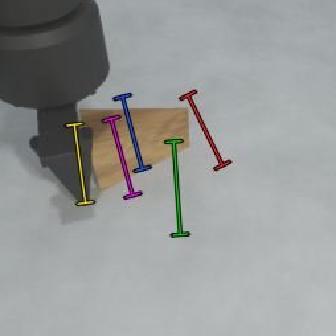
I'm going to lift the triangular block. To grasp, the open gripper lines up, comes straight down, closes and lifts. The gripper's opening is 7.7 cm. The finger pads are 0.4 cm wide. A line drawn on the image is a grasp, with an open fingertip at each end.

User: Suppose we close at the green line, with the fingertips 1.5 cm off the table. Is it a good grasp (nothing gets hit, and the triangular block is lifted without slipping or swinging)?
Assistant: No
